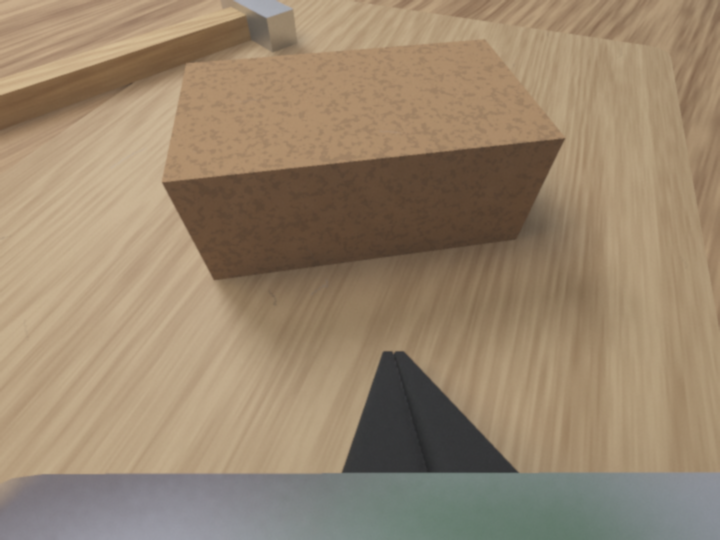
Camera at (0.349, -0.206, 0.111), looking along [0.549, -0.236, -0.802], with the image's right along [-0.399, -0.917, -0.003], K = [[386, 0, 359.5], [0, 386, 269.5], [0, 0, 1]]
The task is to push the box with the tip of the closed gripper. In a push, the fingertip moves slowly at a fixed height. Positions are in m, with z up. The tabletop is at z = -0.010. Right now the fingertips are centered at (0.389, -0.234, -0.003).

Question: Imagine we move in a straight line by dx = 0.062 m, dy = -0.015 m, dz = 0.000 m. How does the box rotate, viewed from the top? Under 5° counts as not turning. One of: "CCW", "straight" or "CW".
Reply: straight

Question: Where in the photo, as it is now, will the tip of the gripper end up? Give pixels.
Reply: (357, 219)
